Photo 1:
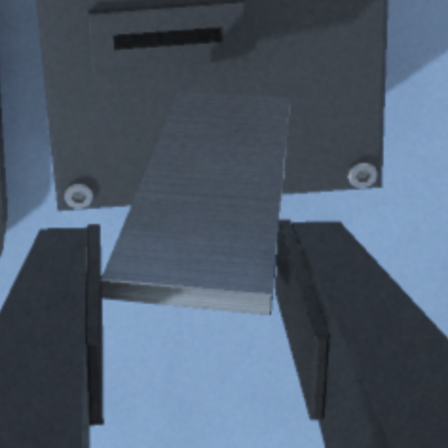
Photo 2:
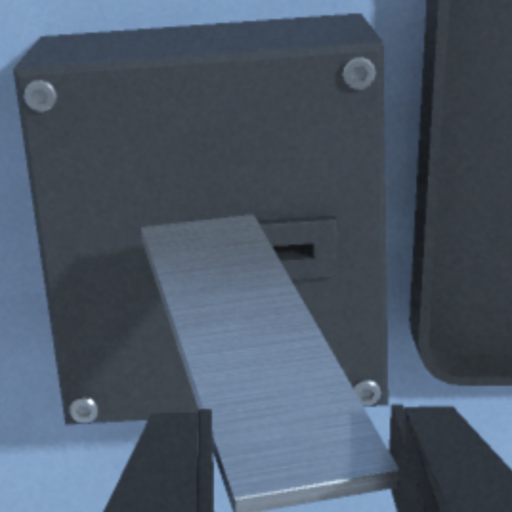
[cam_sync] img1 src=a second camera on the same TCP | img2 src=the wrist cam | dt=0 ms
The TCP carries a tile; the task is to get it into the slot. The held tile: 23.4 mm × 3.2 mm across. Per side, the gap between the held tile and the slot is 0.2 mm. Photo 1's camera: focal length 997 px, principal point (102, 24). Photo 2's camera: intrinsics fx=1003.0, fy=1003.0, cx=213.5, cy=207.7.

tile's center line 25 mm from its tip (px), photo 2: (225, 289)
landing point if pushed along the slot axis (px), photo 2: (199, 209)
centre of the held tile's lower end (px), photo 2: (198, 227)
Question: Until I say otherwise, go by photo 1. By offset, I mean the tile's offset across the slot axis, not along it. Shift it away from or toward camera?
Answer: Toward
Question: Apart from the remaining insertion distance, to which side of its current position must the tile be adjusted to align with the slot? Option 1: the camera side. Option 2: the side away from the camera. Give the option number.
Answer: 1
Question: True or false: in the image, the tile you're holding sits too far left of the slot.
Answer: False
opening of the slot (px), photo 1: (168, 38)
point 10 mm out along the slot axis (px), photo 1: (172, 56)
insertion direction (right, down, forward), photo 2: [0.01, -0.35, 0.94]
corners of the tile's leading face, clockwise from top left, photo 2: (141, 226), (253, 213), (253, 227), (142, 240)
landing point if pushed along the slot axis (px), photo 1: (226, 81)
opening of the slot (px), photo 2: (260, 254)
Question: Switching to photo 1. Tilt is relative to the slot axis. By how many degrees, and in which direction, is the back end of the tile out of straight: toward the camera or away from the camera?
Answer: 9°, toward the camera
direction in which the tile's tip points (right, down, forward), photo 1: [0.21, -0.26, 0.94]
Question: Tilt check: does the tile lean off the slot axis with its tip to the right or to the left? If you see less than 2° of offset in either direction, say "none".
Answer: right
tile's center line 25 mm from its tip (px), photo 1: (222, 146)
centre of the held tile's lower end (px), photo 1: (233, 101)
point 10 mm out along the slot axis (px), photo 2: (261, 273)
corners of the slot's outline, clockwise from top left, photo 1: (112, 34), (222, 26), (223, 42), (114, 50)
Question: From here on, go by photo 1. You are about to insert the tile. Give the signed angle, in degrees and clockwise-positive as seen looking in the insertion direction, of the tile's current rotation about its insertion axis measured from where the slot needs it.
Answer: +3°
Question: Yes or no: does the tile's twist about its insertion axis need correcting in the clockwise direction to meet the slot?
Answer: No
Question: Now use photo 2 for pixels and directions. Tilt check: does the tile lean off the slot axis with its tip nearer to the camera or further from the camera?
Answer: nearer
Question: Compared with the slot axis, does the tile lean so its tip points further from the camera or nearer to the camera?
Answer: nearer
